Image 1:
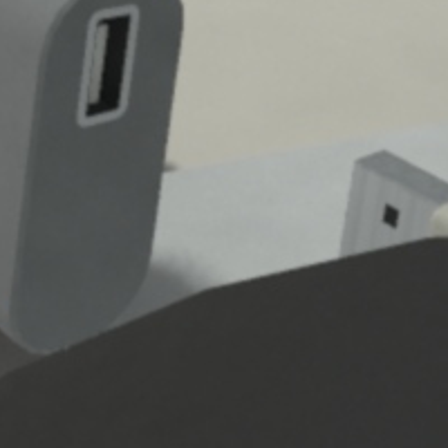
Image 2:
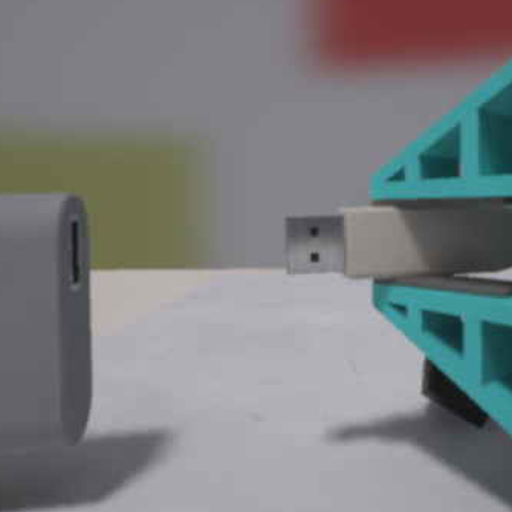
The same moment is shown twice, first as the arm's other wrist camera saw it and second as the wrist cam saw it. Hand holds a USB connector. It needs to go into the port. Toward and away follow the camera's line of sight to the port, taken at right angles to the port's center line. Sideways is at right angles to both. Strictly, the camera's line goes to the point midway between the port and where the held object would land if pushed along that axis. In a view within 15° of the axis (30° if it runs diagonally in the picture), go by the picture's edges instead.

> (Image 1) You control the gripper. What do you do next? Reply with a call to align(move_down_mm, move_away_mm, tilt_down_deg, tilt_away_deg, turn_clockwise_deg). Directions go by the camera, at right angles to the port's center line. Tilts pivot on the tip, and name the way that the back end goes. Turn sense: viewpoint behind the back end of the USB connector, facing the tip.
align(0.0, 0.1, 0, 0, 0)
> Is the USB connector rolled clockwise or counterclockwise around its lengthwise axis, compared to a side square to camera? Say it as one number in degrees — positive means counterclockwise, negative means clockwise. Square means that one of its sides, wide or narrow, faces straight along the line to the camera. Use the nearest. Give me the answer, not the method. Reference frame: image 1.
34
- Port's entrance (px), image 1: (108, 65)
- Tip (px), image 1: (359, 210)
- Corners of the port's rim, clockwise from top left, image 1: (97, 19), (131, 13), (118, 109), (84, 118)
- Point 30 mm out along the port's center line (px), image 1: (283, 165)
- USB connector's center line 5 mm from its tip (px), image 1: (396, 231)
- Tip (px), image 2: (285, 245)
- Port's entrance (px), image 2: (75, 252)
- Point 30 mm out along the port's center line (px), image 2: (232, 246)
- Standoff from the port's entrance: 40.9 mm
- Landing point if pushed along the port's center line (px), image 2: (74, 252)
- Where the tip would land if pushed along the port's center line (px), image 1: (107, 65)
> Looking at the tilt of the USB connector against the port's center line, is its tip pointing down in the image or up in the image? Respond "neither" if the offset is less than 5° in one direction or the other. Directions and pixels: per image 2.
neither
